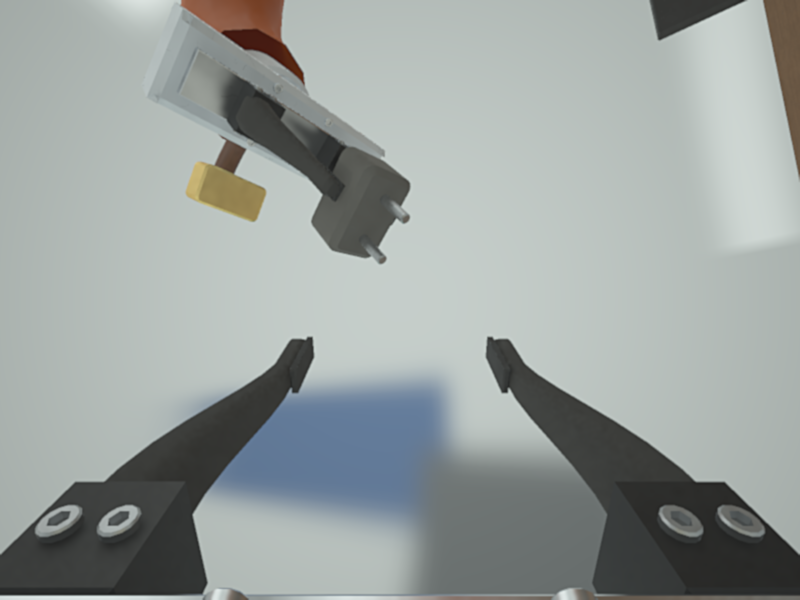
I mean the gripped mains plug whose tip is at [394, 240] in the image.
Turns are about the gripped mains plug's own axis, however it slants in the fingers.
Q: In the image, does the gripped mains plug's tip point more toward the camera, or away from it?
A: Toward

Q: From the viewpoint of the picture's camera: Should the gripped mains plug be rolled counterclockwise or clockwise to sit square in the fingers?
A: Clockwise
